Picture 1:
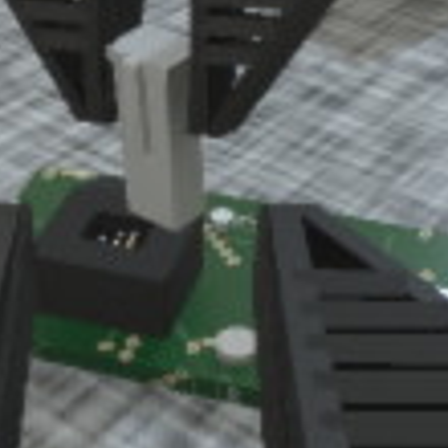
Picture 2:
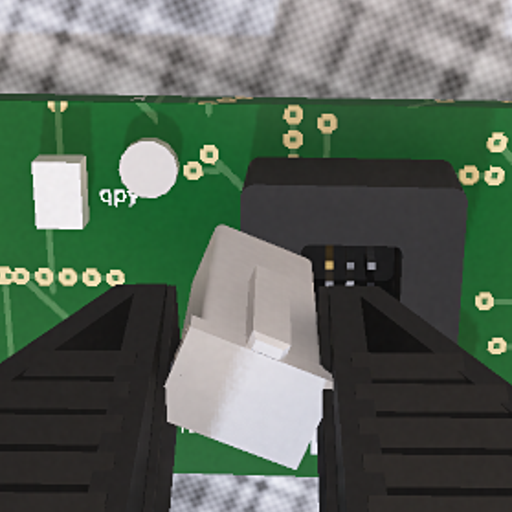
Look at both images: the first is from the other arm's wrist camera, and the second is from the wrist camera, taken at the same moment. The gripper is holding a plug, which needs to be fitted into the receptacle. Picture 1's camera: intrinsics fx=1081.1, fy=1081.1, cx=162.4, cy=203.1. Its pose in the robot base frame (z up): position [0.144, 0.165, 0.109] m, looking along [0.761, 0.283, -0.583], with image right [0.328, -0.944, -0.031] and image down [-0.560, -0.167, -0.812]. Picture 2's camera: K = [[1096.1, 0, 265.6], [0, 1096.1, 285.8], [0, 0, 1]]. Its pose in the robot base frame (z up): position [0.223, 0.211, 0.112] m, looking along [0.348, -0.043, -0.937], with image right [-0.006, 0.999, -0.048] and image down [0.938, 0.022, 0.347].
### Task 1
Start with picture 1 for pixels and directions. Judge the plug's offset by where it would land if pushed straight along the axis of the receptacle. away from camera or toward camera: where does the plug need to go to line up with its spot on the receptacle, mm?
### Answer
away from camera, 6.3 mm
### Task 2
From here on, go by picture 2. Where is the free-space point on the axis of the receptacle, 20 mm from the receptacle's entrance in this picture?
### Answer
(356, 369)
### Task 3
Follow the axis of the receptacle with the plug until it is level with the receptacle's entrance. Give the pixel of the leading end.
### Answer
(256, 246)
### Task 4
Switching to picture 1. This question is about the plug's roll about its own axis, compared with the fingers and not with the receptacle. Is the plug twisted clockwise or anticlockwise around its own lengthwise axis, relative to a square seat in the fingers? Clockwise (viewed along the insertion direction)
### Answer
clockwise
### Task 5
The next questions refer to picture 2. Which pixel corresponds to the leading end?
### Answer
(251, 273)
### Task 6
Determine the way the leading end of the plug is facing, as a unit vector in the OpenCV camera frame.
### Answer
[0.01, -0.35, 0.94]
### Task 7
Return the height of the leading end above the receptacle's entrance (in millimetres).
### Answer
7.4 mm
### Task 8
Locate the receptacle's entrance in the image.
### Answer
(350, 280)
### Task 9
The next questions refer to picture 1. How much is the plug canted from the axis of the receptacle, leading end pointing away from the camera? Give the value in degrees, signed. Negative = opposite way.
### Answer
-1
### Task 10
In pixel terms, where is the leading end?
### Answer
(167, 210)
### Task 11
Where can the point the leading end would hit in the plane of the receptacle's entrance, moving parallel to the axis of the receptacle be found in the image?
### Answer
(168, 253)
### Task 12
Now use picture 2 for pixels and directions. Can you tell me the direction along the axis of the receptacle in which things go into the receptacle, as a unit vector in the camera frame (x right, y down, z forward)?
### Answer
[0.05, -0.35, 0.94]
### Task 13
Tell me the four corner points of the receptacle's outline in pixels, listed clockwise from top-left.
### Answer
(301, 244), (402, 246), (399, 316), (299, 314)
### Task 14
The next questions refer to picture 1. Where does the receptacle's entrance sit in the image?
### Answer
(117, 229)
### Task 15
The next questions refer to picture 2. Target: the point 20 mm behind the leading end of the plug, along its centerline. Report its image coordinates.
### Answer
(246, 369)
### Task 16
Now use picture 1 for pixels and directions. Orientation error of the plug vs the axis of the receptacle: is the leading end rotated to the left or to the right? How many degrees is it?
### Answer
right, 2°
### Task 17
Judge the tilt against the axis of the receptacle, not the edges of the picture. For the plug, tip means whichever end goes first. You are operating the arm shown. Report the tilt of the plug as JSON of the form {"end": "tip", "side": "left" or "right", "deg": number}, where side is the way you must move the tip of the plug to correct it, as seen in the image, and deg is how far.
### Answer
{"end": "tip", "side": "left", "deg": 2}
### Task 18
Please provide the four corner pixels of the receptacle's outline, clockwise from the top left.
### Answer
(96, 210), (156, 221), (139, 249), (77, 237)
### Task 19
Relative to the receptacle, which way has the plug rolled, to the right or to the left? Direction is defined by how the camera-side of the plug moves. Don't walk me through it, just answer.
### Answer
left
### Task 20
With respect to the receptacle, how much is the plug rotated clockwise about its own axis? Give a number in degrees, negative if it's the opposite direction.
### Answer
23
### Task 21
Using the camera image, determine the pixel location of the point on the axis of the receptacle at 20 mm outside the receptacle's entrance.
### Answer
(109, 110)
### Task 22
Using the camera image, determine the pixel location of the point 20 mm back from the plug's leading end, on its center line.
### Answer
(156, 80)
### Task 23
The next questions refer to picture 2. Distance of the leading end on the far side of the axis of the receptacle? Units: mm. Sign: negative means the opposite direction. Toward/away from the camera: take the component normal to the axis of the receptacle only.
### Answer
-2.9
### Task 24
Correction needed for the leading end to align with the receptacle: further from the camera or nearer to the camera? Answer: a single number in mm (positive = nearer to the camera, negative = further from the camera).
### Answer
-2.9
